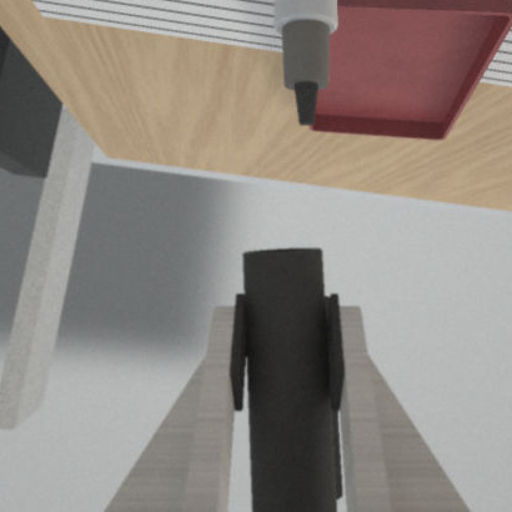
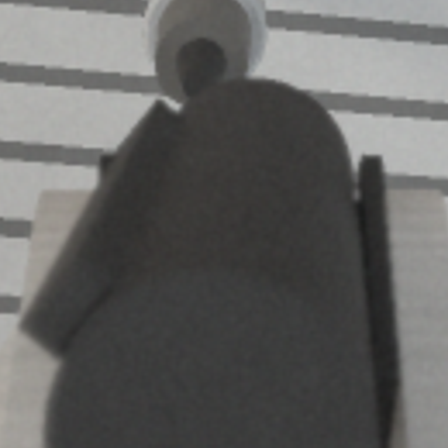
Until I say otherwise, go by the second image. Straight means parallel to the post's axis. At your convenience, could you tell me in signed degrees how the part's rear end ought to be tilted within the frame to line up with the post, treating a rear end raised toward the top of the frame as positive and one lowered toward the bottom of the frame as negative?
-3.9°

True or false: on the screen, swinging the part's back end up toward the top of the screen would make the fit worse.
True

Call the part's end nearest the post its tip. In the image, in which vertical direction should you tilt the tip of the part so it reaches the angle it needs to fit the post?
Up

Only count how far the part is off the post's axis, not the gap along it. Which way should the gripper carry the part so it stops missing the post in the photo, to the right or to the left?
It should carry it to the left.

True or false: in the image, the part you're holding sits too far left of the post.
False

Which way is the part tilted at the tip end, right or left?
Right

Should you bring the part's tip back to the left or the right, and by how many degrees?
The left, 2.8°

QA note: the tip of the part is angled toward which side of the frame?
Right
